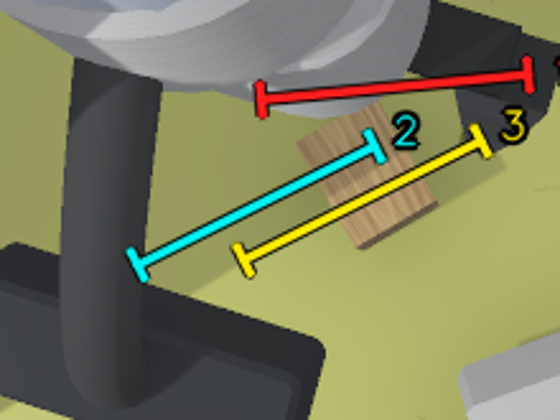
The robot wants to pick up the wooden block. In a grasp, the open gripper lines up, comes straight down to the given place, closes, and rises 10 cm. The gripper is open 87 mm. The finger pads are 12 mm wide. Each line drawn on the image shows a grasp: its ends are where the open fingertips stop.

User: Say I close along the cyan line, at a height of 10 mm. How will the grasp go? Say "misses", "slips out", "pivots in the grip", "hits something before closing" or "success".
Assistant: hits something before closing
